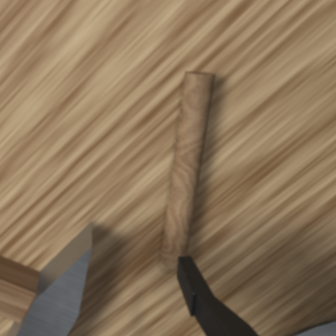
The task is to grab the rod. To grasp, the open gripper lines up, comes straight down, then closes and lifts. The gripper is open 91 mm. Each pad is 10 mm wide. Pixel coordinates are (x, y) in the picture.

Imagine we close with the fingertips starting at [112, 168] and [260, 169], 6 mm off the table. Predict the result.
It's held firmly, and lifts cleanly.
